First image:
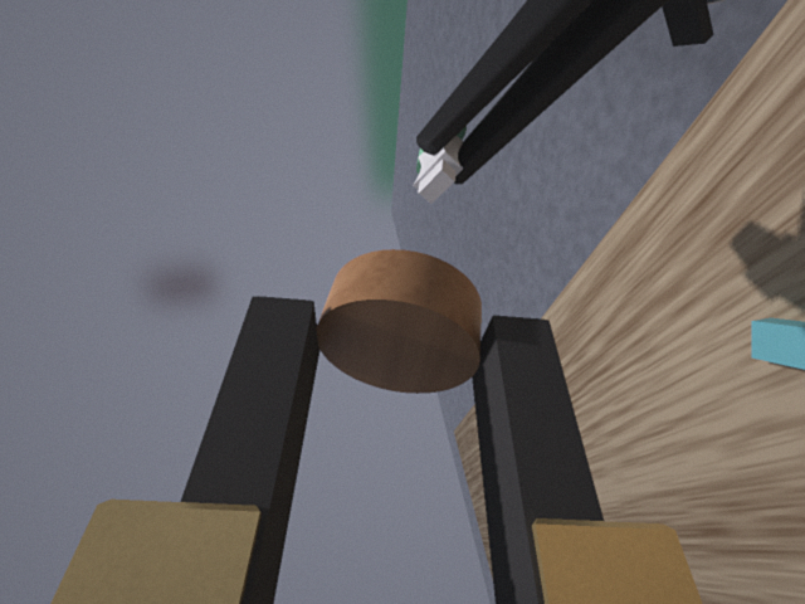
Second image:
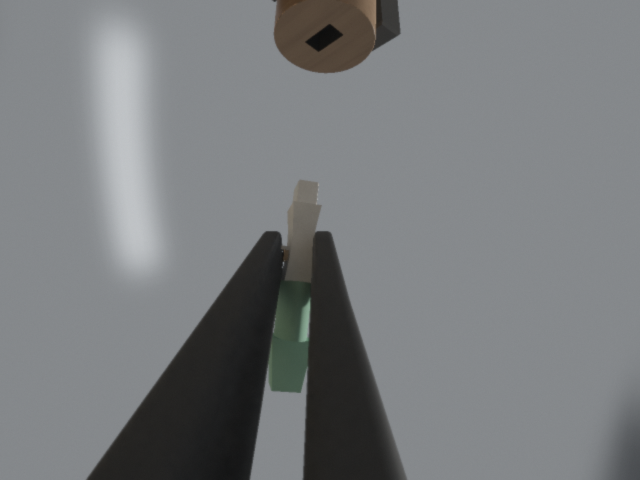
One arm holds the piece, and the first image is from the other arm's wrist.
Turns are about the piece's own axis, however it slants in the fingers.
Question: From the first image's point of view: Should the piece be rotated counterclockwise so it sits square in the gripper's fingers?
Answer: No
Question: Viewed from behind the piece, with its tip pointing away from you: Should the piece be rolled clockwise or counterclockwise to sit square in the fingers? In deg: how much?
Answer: Counterclockwise, 11°
